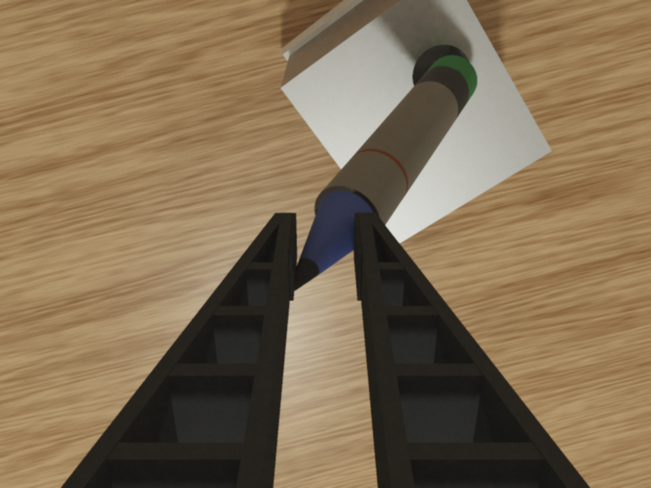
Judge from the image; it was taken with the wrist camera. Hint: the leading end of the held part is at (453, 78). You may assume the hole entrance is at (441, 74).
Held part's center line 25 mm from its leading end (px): (432, 106)
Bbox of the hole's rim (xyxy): [412, 44, 470, 103]
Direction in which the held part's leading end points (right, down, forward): [0.42, -0.55, 0.72]
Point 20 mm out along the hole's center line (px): (451, 88)
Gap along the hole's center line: 6 mm
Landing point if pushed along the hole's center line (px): (450, 74)
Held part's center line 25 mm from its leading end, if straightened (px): (467, 96)
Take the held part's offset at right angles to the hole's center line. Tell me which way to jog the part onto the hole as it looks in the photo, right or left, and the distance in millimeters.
Left, 3 millimeters
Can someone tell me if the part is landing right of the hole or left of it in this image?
It's landing right of it.
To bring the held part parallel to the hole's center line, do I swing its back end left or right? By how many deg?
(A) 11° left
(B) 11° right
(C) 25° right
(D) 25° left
C
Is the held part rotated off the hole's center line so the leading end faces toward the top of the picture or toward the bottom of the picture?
Up
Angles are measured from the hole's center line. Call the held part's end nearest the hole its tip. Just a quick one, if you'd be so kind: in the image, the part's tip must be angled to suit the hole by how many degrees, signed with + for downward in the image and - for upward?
+9°
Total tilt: 27°
